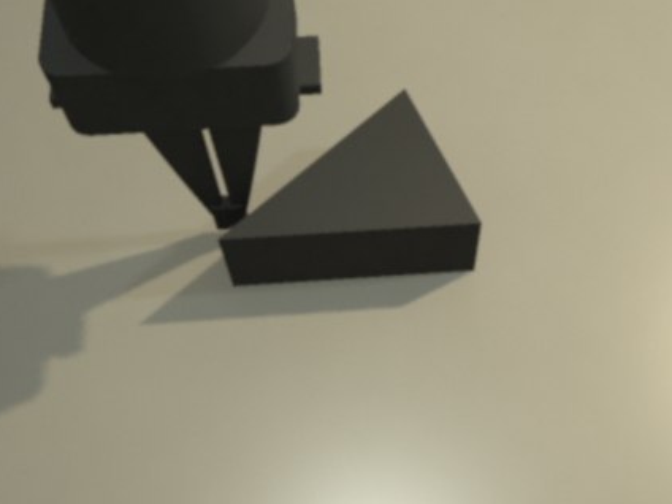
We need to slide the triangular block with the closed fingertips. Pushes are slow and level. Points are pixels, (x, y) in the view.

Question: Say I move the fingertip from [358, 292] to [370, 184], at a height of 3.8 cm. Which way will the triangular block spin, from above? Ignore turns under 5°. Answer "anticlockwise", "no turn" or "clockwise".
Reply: no turn
